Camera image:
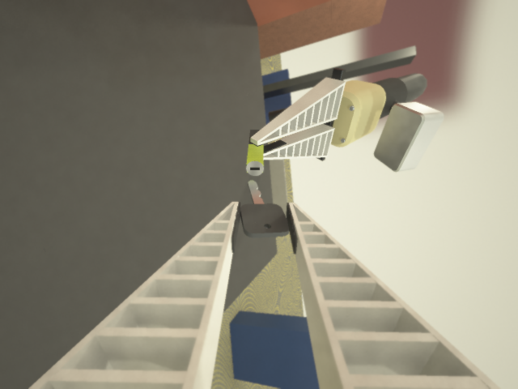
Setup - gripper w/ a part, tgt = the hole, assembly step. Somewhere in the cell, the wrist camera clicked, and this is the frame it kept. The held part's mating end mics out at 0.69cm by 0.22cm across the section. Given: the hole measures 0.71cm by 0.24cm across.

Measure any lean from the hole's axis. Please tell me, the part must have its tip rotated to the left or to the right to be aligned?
To the right.
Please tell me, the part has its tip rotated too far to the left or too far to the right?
Too far to the left.
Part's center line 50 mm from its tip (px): x=266, y=226
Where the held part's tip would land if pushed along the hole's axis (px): x=251, y=179
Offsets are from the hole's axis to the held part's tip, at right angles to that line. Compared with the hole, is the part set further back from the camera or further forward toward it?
Further back
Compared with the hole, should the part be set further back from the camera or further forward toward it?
Further forward
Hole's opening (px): x=254, y=168
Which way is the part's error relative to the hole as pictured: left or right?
Left
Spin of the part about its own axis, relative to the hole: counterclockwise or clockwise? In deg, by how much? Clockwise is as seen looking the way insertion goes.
Hard to tell from this view: probably between 32° clockwise and 2° clockwise. I'd look again from closer, or from another side.
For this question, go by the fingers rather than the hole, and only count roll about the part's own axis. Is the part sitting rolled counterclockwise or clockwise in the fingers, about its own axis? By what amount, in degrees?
Can't tell exactly from this view: somewhere between 15° clockwise and 15° counterclockwise. I'd look again from closer, or from another side.
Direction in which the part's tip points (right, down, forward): [-0.20, -0.56, 0.81]
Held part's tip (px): x=251, y=181
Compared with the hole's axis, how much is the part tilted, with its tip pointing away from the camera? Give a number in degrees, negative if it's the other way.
6
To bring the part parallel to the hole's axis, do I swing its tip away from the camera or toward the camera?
Toward
